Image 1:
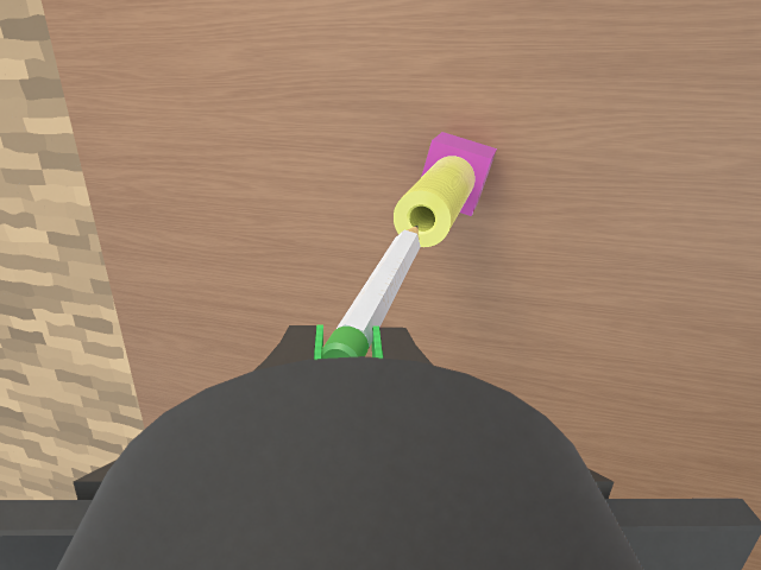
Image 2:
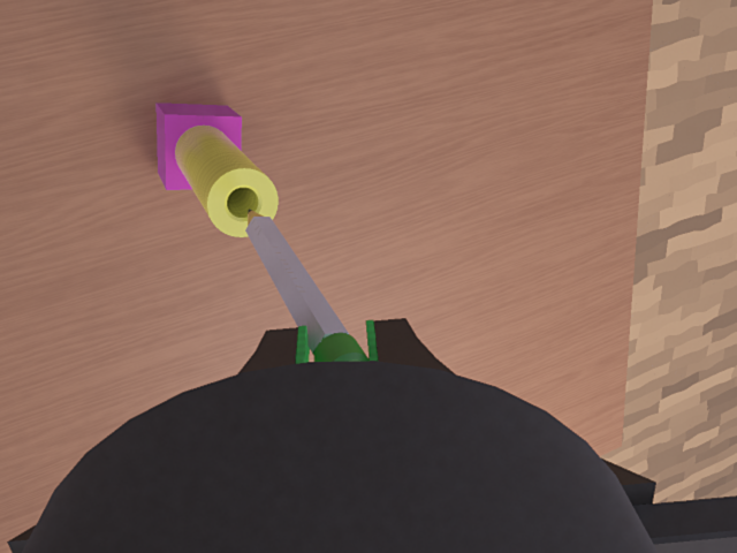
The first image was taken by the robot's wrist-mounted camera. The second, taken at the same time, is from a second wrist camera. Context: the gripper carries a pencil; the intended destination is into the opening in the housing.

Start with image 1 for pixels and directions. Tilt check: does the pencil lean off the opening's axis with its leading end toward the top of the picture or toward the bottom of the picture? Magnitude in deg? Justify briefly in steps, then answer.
Leading end at (416, 226)
50 mm back along its center line: (387, 277)
If it were straight, that would be at (379, 276)
The difference has a component of 0.1 px toward the bottom of the picture
At about 3.0 px/mm, that's 0.1 / 3.0 = 0.0 mm
Its rear end leans asin(0.0 / 50) = 0° that way
=> 0°

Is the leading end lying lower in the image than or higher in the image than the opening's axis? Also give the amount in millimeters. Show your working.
Leading end at (416, 226), opening at (421, 219)
Gap along the axis ≈ 8.4 mm
Pushed straight in, it lands at (421, 220)
Its miss has a component of 0.6 px toward the bottom of the picture
Scale that way ≈ 2.4 px/mm
Offset = 0.6 / 2.4 = 0.2 mm
=> Lower, 0.2 mm

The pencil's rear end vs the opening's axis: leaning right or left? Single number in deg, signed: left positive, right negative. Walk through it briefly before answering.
Leading end at (416, 226)
50 mm back along its center line: (387, 277)
If it were straight, that would be at (379, 276)
The difference has a component of 7.9 px right
At about 3.18 px/mm, that's 7.9 / 3.18 = 2.5 mm
Its rear end leans asin(2.5 / 50) = 3° that way, so its leading end points left
=> -3

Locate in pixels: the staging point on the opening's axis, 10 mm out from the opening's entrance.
(415, 227)

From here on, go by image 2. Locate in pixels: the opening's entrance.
(243, 203)

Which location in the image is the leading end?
(249, 210)

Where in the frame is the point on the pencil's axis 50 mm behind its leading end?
(287, 273)

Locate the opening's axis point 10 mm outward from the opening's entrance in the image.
(250, 212)

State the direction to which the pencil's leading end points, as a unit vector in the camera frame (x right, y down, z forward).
[-0.35, -0.40, 0.85]

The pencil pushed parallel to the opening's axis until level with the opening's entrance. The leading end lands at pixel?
(243, 202)
